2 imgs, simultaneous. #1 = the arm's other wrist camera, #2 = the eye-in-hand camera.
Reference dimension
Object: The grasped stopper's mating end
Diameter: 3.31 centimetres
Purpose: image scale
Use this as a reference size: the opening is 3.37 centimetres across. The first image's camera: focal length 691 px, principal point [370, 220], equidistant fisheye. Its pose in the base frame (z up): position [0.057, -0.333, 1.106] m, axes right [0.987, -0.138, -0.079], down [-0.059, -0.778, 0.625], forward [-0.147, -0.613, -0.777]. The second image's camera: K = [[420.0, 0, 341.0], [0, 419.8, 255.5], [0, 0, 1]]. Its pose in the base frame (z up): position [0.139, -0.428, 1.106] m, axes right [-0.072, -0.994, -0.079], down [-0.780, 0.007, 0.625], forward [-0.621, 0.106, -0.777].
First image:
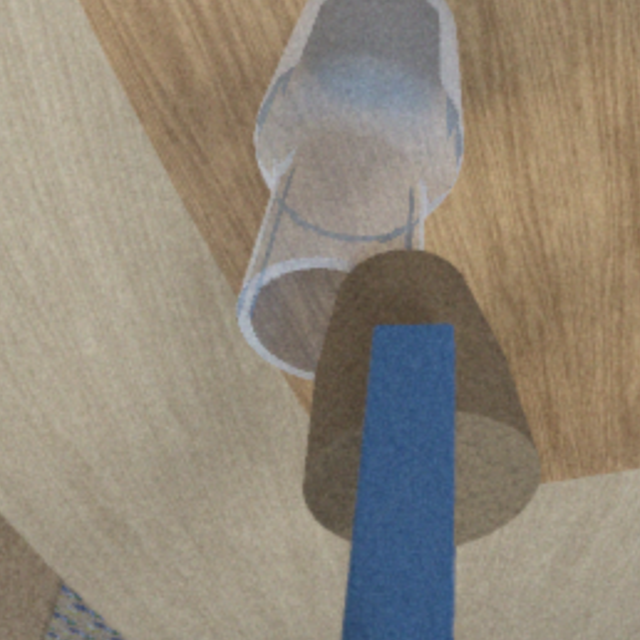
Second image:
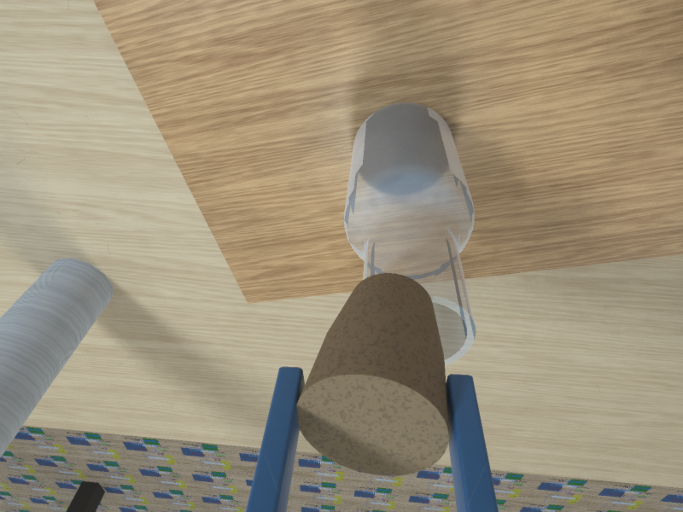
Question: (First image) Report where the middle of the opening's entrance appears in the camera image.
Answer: [327, 326]

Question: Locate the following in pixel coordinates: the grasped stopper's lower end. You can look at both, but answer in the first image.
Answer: [403, 305]

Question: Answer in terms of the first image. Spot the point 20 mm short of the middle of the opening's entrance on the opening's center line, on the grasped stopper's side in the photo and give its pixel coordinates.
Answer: [315, 402]

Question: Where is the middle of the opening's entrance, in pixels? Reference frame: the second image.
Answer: [416, 335]

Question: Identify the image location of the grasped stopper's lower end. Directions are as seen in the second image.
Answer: [390, 307]

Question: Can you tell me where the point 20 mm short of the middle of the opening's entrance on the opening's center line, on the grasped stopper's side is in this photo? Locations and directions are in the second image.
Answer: [420, 385]

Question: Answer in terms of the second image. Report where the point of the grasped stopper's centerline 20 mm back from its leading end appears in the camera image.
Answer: [383, 352]

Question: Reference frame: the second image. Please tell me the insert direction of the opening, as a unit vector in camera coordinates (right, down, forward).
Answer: [0.08, -0.63, 0.78]

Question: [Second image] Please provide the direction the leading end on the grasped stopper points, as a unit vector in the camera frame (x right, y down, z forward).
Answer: [0.21, -0.52, 0.83]

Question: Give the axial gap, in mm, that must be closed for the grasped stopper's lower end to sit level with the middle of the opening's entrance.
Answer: 3 mm

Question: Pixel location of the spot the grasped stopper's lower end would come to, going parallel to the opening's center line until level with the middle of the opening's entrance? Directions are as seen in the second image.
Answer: [390, 300]

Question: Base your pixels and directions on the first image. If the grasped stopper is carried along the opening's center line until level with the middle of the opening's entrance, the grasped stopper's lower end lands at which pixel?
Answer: [403, 293]

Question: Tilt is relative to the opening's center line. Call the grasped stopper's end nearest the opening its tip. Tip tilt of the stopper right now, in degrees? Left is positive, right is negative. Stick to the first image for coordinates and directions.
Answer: +5.4°

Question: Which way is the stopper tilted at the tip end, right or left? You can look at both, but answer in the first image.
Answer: Left

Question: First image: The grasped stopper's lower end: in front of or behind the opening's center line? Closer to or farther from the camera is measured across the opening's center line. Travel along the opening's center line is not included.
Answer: in front

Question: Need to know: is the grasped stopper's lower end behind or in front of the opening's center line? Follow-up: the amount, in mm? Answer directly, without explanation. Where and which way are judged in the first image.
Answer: 13 mm in front

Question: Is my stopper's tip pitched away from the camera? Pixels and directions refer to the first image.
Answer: Yes.

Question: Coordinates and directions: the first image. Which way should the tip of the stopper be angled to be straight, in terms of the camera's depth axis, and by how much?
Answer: Toward the camera, 8.4°

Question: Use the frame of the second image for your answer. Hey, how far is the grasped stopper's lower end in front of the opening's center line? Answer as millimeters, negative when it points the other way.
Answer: 18

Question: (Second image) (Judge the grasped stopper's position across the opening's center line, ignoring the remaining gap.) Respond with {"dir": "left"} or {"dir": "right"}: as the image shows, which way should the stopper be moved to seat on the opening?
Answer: {"dir": "right"}
